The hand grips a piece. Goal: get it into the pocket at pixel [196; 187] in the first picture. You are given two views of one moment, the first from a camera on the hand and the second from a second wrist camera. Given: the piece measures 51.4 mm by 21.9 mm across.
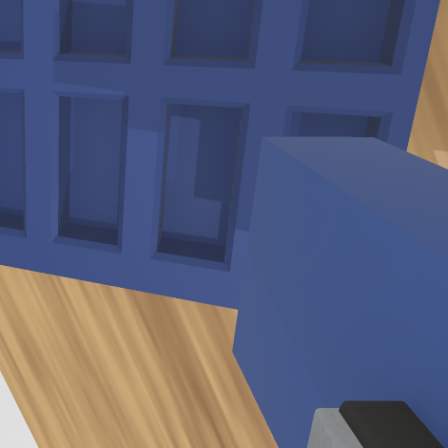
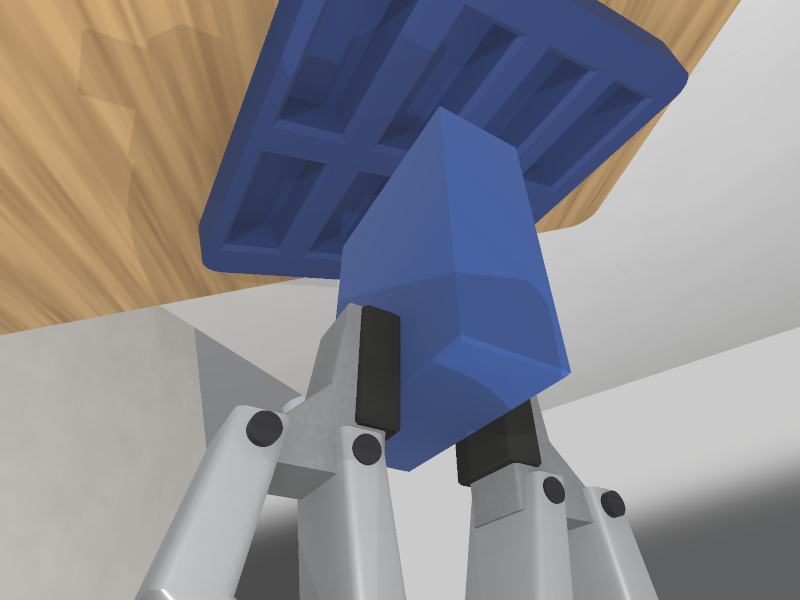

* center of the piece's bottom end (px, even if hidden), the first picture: (295, 251)
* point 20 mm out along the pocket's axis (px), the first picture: (190, 209)
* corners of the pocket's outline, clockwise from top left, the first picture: (166, 104), (242, 109), (224, 265), (155, 254)
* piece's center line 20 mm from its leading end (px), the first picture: (348, 307)
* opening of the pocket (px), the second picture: (444, 97)
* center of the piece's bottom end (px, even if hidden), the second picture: (420, 200)
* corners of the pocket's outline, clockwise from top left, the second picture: (465, 12), (520, 39), (428, 159), (378, 147)
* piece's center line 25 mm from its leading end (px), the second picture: (423, 270)
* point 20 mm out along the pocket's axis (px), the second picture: (464, 140)
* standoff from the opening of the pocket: 46 mm
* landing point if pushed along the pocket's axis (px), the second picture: (377, 86)
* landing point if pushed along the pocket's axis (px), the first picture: (278, 184)
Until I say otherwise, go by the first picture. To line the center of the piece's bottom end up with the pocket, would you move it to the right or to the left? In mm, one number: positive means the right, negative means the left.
-24
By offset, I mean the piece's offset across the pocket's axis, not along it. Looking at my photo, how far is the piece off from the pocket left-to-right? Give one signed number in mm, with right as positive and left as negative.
+24 mm
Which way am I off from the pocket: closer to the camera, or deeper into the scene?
Closer to the camera.
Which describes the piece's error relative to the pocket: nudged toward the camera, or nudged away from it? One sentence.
It's nudged toward the camera.
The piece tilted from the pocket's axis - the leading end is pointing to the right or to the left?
left
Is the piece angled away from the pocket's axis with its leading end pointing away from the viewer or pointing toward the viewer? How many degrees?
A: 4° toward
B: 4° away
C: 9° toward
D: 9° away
A
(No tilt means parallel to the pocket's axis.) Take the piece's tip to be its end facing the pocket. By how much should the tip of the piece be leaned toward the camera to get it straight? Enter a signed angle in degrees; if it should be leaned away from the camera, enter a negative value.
-4°
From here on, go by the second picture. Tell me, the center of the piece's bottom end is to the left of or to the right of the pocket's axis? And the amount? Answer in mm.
18 mm left
